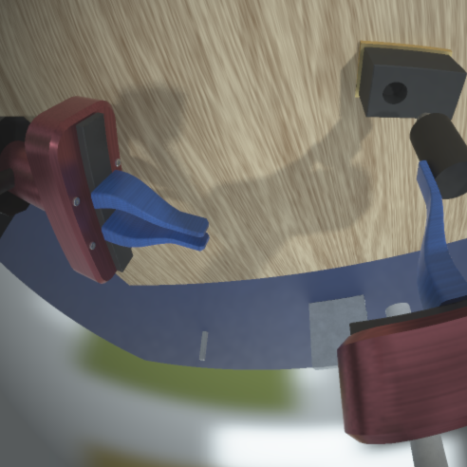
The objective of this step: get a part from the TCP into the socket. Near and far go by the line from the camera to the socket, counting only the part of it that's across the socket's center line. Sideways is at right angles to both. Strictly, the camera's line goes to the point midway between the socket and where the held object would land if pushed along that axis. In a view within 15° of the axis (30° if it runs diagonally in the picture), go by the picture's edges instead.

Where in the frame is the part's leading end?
(424, 119)
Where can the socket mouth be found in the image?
(395, 93)
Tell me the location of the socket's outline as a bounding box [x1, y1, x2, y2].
[382, 82, 407, 104]
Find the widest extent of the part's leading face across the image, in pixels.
16 px
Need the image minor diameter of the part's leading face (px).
12 px
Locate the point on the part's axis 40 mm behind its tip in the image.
(451, 169)
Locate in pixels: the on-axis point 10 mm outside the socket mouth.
(399, 101)
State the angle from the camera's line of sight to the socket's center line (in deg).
34 deg
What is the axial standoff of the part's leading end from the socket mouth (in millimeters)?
23.3 mm
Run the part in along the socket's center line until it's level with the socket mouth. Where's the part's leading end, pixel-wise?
(411, 98)
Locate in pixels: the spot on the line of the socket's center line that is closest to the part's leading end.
(406, 114)
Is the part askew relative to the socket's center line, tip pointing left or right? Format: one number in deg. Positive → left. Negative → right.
0
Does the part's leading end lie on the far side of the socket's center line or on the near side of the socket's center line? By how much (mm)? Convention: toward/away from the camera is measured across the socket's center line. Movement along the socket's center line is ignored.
far side, 9.2 mm
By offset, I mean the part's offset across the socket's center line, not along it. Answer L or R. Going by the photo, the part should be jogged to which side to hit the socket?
L
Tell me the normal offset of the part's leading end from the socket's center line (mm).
12.0 mm
